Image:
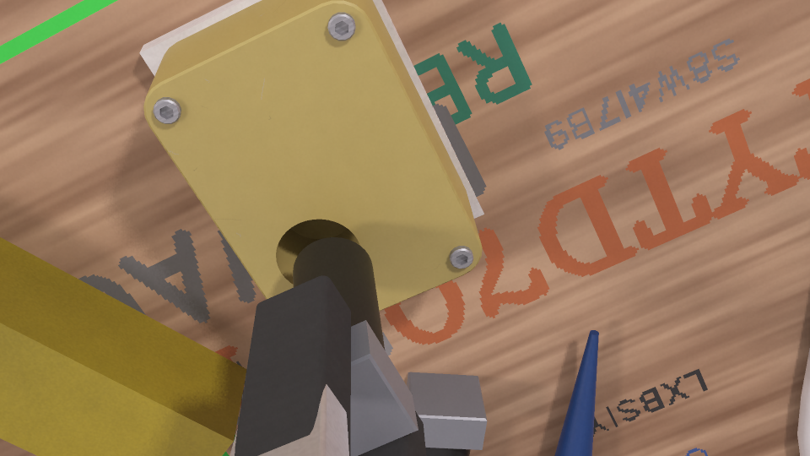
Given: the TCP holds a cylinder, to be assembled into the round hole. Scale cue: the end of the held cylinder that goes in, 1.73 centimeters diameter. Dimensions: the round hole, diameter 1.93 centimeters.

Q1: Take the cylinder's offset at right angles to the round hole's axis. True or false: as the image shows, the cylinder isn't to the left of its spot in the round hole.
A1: True
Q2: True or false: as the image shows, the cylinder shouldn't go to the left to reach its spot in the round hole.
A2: False
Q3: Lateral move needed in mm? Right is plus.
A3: -3.0 mm
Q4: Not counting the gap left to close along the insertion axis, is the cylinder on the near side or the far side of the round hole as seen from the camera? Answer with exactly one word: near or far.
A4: near
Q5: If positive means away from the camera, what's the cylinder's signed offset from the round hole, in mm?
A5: -1.5 mm
